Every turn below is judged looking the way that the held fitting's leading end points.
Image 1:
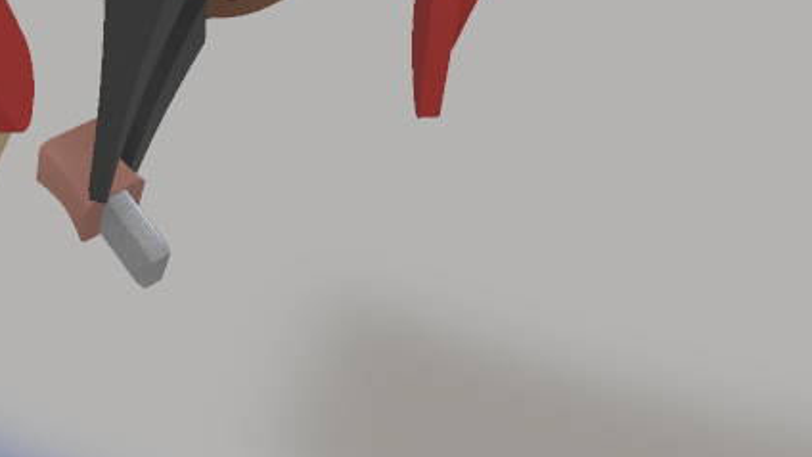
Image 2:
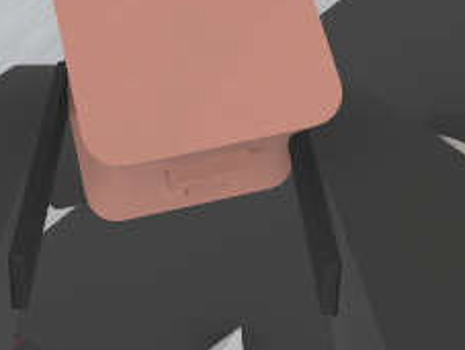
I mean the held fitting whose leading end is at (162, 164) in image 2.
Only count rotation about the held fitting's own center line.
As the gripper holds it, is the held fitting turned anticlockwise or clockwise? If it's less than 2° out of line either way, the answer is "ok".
anticlockwise

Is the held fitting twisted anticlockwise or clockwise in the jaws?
anticlockwise
